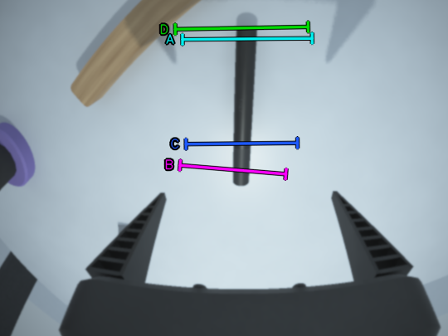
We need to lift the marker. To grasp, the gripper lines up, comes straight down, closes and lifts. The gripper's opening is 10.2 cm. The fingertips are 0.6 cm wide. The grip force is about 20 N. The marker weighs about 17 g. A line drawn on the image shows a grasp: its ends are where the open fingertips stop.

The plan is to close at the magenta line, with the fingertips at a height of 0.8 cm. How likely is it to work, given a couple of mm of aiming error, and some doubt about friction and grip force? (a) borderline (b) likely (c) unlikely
b
